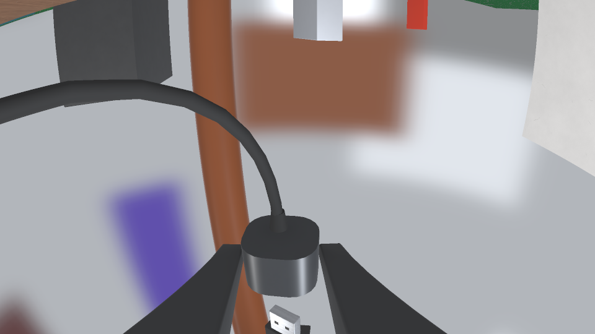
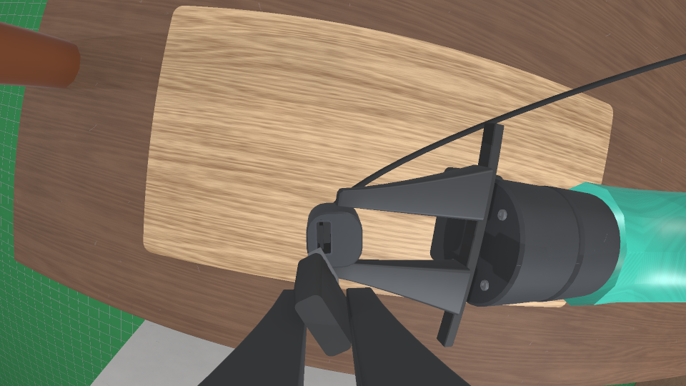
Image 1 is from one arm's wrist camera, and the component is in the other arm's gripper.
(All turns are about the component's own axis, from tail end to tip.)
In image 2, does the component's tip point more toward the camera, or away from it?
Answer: away
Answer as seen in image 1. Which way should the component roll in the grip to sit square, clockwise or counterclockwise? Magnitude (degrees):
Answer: counterclockwise, 27°
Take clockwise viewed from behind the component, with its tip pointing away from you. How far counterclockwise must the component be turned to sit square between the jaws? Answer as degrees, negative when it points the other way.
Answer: -27
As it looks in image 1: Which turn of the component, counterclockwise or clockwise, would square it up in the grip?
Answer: counterclockwise
